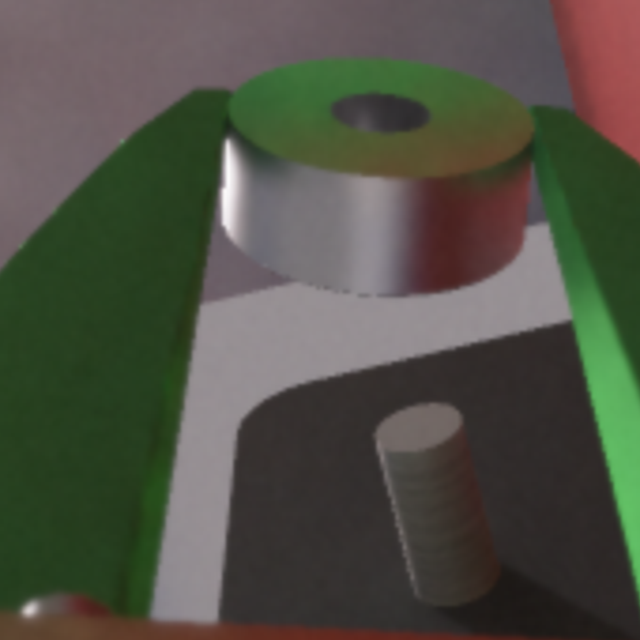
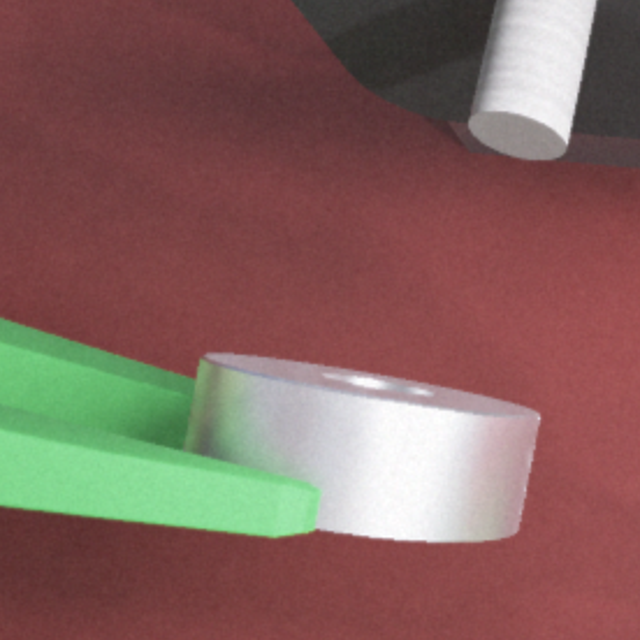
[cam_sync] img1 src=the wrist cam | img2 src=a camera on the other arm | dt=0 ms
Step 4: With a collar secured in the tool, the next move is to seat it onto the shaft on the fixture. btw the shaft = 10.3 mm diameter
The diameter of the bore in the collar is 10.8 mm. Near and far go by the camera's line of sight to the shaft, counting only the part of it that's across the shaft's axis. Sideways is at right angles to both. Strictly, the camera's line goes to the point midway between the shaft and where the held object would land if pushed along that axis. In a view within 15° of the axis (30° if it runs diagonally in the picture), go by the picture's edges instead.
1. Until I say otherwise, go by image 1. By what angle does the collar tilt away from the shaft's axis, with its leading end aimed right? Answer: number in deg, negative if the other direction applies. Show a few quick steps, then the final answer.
Leading end at [373, 222]
10 mm back along its center line: [379, 135]
If it were straight, that would be at [352, 134]
The difference has a component of 26.1 px right
At about 9.35 px/mm, that's 26.1 / 9.35 = 2.8 mm
Its tail end leans asin(2.8 / 10) = 16° that way, so its leading end points left
=> -16
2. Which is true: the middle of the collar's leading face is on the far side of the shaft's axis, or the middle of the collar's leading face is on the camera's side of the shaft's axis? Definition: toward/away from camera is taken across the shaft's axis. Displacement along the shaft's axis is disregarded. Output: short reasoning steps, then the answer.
Image 1: leading end at [373, 222], shaft at [418, 427]
Image 2: leading end at [379, 384], shaft at [518, 136]
Let g be the gap along the axis, d the offset away from image 1's camera, and s the offset to the right in image 1
s ≈ 0.8 mm
In image 1 it looks 21.1 mm out along the axis: 0.89 g + 0.47 d = 21.1
In image 2 it looks -8.1 mm across the axis (right is positive): 0.9 d + 0.44 s = -8.1
Solving: g = 28.7 mm, d = -9.4 mm
=> camera's side
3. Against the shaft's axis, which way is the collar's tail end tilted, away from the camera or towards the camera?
towards
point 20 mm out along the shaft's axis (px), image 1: [377, 266]
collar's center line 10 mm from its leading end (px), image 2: [362, 479]
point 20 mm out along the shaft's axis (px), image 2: [480, 309]
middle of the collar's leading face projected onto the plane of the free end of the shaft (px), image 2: [438, 134]
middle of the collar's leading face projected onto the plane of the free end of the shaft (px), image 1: [435, 466]
